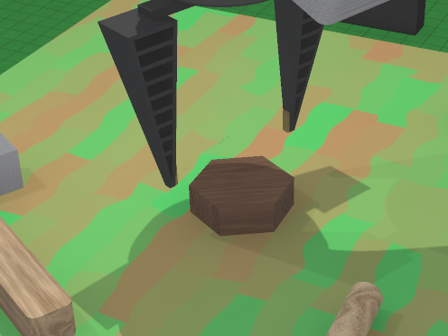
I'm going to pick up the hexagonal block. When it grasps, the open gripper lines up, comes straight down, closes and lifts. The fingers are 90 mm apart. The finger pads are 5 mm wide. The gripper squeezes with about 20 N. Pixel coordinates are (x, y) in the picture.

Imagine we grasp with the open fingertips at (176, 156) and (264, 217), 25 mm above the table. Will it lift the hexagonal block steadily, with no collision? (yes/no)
no
